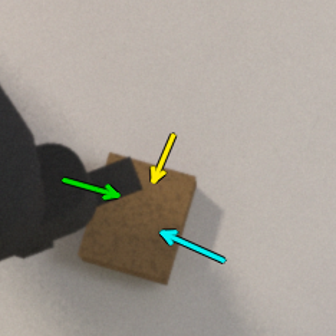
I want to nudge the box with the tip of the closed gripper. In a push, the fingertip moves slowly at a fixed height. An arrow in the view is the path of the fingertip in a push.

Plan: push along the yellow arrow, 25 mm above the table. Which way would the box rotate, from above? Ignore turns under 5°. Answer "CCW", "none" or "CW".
none
